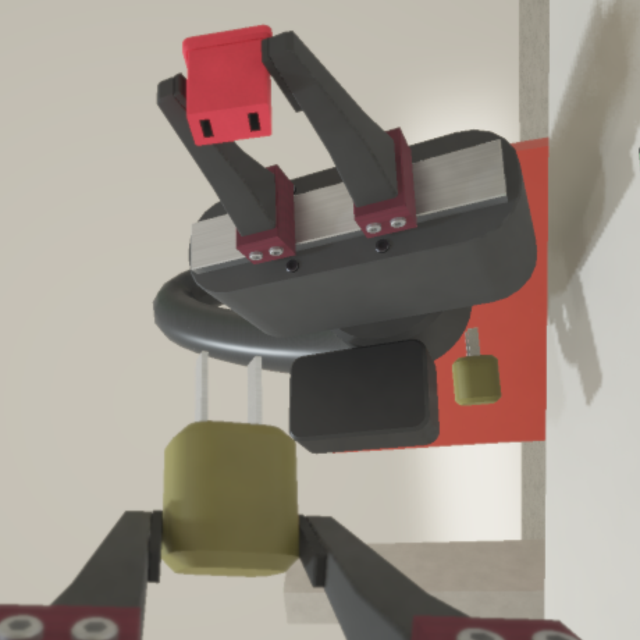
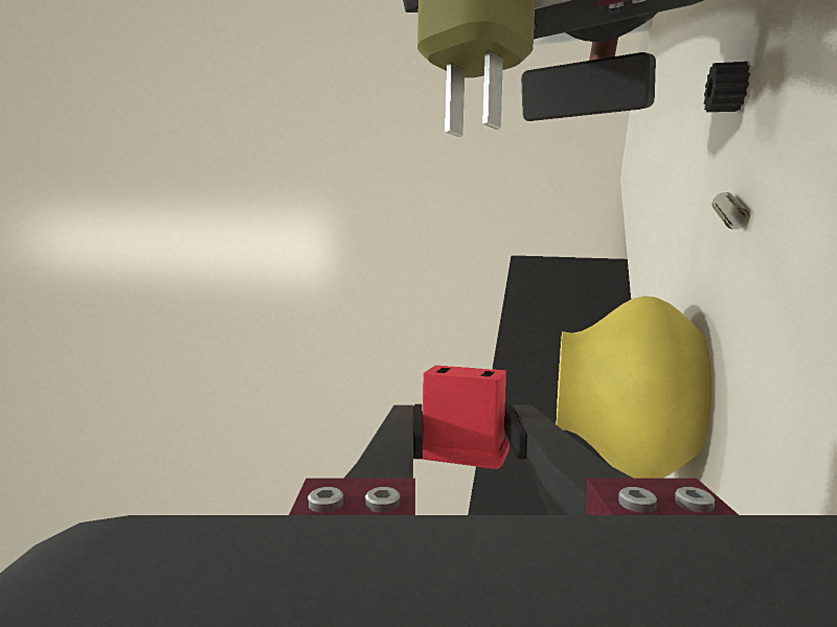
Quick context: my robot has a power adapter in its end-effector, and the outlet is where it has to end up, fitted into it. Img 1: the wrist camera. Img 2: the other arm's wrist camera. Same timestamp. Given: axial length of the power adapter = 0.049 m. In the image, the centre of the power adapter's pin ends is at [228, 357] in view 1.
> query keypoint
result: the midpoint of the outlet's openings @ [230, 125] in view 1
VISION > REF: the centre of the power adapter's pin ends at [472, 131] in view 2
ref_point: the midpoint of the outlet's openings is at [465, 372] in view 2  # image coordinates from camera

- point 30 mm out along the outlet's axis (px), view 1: [230, 226]
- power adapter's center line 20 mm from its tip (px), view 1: [228, 439]
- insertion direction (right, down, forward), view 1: [0.02, -0.96, 0.27]
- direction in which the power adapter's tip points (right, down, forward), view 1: [0.03, -0.95, 0.31]
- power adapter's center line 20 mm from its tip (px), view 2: [474, 56]
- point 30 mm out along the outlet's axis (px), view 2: [467, 264]
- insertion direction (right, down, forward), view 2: [-0.01, 1.00, 0.10]
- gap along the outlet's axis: 66.5 mm
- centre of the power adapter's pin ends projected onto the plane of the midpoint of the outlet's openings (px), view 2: [466, 369]
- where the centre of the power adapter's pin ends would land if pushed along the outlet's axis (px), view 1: [227, 117]
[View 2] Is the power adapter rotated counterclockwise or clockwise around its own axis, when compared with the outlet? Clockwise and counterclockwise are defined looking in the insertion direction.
clockwise
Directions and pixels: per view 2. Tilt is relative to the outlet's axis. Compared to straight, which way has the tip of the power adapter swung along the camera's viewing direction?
Toward the camera
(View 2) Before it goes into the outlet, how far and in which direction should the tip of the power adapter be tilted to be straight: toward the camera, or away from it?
2° away from the camera
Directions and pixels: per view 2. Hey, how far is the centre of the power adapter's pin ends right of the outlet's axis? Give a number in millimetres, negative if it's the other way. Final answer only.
0.4
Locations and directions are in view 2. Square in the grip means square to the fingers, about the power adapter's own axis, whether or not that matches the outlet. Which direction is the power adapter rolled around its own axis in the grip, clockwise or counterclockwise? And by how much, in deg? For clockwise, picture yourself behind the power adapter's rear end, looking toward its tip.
11 deg clockwise
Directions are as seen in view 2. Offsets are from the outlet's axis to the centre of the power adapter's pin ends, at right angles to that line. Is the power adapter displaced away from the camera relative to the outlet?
Yes
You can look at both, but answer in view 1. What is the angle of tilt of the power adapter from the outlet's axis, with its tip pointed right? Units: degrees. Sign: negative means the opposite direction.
0
